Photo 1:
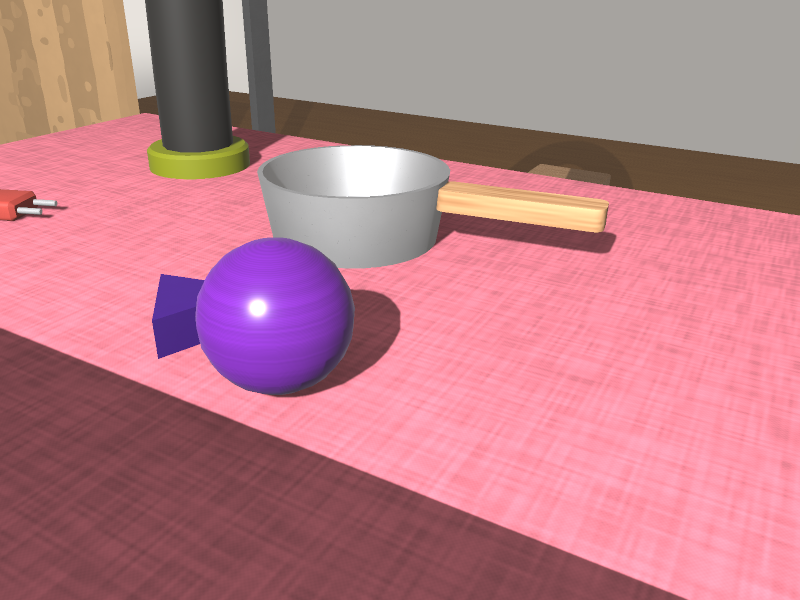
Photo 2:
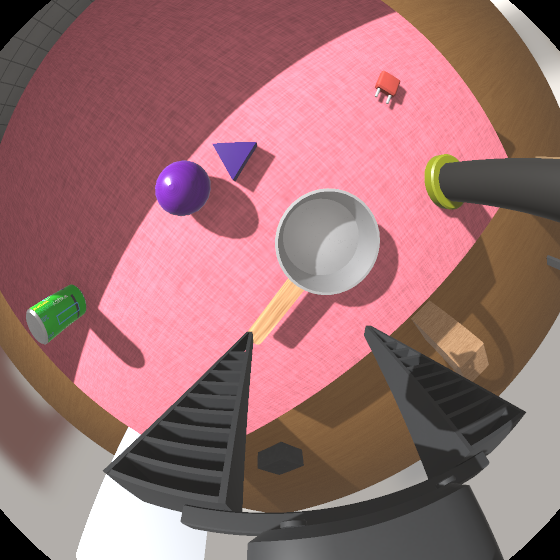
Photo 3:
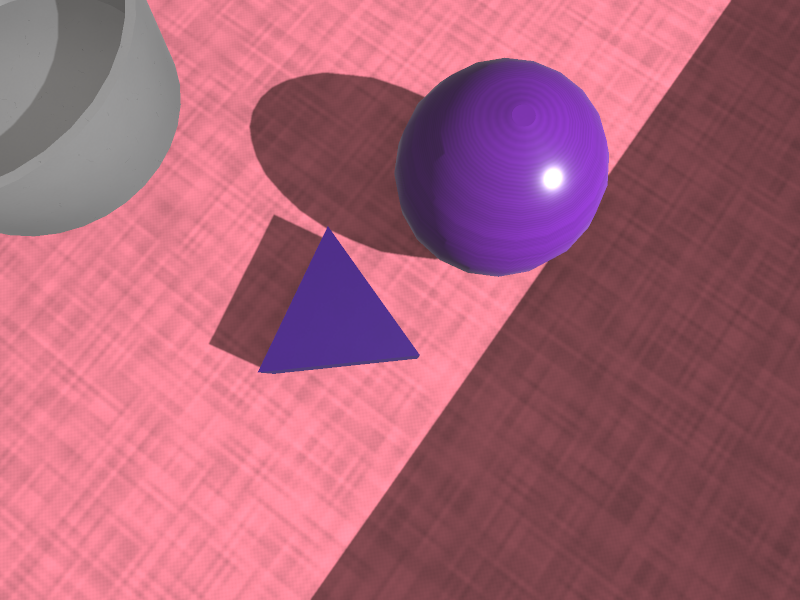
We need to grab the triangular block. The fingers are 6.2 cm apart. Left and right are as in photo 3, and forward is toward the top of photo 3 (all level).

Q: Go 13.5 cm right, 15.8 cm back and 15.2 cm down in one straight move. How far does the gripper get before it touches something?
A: All the way
